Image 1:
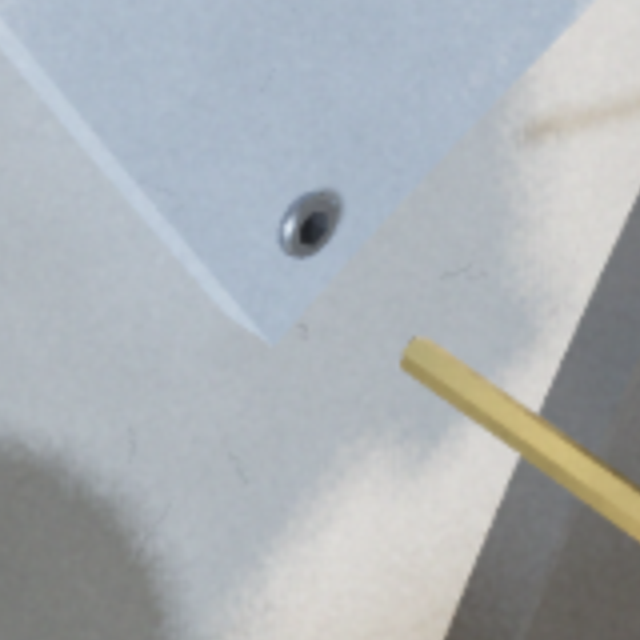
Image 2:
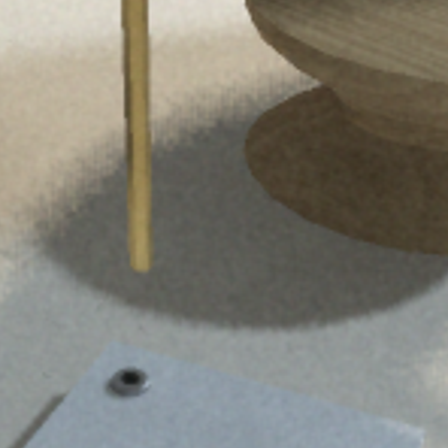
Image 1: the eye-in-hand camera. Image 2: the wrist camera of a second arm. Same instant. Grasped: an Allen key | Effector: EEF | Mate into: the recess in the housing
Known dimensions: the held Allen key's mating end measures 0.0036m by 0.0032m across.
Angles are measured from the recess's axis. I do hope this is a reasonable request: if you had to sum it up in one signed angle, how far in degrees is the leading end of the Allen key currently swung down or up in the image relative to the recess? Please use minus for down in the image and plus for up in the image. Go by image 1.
+2°

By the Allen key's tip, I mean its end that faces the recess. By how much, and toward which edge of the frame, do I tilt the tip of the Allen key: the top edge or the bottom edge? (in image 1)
2° toward the bottom edge

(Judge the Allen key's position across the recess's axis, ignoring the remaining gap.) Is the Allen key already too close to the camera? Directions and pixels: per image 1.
Yes

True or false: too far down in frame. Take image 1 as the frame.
True

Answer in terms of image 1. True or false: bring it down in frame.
False
